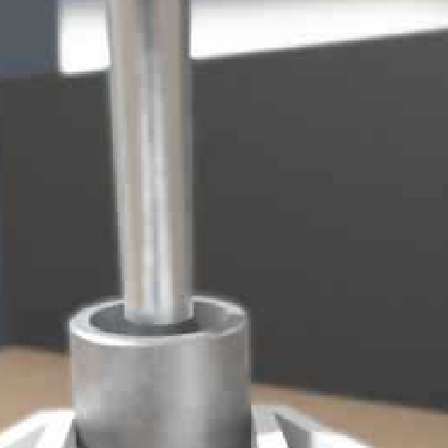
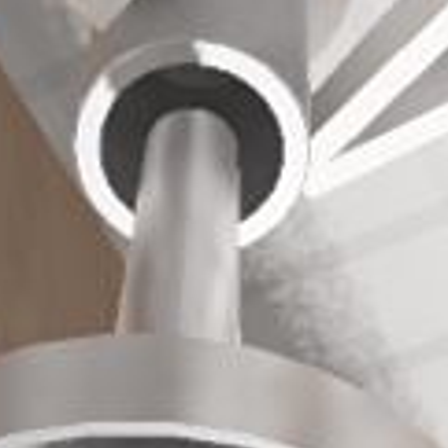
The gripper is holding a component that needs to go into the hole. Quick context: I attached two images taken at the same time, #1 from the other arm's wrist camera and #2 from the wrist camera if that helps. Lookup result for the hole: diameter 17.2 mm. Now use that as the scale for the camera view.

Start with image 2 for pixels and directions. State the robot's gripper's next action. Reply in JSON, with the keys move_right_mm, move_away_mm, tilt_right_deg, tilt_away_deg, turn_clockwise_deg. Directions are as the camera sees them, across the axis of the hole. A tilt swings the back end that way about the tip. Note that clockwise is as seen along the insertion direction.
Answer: {"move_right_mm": 0.0, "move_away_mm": 0.0, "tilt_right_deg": 0, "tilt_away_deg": 0, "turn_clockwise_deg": 0}
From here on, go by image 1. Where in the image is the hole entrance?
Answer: (159, 316)
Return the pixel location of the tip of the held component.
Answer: (159, 315)
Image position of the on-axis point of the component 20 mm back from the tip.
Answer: (153, 152)
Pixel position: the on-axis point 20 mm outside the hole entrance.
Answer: (153, 153)
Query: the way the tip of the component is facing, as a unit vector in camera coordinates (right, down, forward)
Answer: [0.03, 0.98, 0.20]
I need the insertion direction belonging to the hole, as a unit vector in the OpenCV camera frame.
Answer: [0.03, 0.98, 0.20]
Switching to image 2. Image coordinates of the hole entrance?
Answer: (191, 151)
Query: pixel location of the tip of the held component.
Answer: (191, 151)
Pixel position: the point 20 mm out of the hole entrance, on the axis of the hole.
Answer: (184, 250)
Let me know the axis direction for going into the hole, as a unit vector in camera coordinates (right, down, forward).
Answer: [-0.01, -0.59, 0.81]
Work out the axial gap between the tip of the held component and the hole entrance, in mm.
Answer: 0.1
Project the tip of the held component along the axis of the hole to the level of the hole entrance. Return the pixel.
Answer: (191, 151)
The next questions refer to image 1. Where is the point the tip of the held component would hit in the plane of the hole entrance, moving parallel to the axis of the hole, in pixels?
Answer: (159, 316)
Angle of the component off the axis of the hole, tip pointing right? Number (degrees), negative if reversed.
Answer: 0
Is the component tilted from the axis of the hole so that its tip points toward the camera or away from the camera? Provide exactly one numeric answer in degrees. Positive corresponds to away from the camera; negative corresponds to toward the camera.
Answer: 0
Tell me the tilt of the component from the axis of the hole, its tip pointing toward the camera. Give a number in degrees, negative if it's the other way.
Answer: 0
